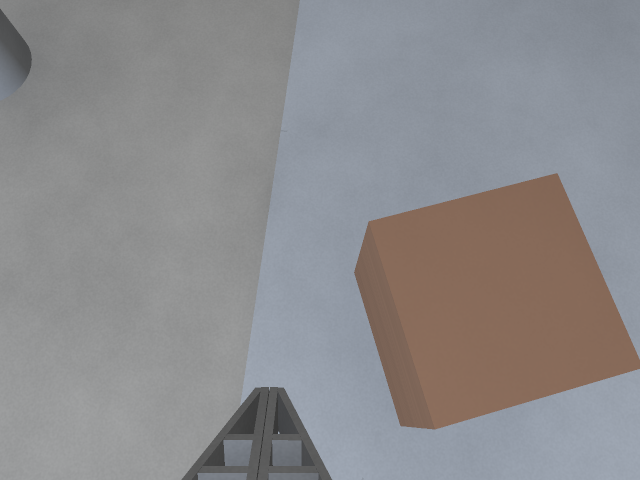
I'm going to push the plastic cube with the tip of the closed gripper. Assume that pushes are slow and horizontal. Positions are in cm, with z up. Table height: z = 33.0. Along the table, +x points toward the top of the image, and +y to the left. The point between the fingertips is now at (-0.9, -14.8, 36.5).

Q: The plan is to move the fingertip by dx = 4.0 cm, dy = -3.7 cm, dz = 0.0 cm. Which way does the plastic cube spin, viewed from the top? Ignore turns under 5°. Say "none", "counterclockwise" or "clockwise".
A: clockwise

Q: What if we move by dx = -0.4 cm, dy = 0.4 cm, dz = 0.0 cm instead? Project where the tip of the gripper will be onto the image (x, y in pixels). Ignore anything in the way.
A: (250, 423)
